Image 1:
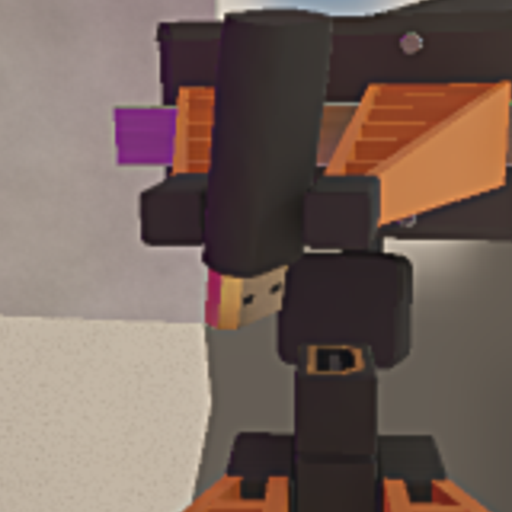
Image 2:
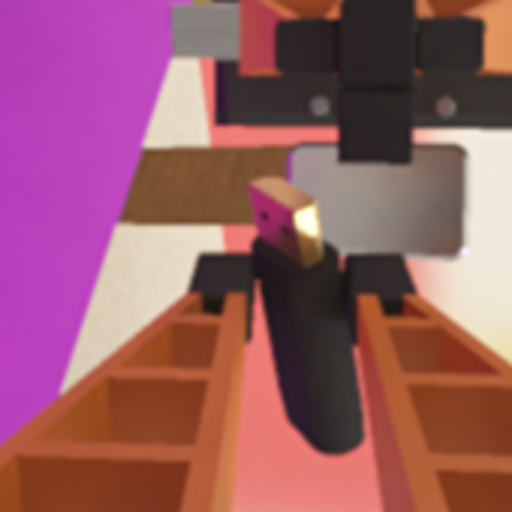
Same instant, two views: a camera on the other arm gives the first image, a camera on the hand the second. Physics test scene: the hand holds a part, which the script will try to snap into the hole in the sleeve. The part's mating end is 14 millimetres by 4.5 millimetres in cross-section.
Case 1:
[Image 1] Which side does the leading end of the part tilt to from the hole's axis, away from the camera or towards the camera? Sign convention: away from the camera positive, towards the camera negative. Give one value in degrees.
16

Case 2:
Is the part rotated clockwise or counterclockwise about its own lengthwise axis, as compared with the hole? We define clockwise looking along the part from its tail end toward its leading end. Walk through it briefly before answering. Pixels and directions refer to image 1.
Across its leading end, its midline runs from (236, 309) to (259, 320)
Matched to the hole, that would run from (232, 313) to (262, 316)
So it's rolled about 36° clockwise
Answer: clockwise

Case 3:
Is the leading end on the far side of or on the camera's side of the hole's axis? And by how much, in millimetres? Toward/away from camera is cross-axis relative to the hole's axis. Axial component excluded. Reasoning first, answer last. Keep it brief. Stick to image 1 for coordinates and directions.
Leading end at (247, 314), hole at (335, 358)
Gap along the axis ≈ 4.2 mm
Pushed straight in, it lands at (248, 342)
Its miss has a component of 16.1 px away from the camera
Scale that way ≈ 1.55 px/mm
Offset = 16.1 / 1.55 = 10.4 mm
Answer: far side, 10.4 mm

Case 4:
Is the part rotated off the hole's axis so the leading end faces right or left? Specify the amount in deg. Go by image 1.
left, 7°

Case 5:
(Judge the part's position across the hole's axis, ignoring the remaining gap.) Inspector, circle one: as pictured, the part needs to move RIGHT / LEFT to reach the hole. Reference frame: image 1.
Right

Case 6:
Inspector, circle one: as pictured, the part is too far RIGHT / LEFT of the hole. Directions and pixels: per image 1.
Left
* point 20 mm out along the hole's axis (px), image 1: (336, 210)
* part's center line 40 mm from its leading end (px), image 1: (277, 32)
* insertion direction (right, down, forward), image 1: [0.02, 0.98, 0.20]
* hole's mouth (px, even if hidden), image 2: (375, 155)
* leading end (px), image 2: (283, 191)
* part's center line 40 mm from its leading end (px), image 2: (322, 414)
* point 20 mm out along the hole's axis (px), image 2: (372, 284)
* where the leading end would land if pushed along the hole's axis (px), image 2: (283, 162)

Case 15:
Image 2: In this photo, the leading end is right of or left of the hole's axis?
left
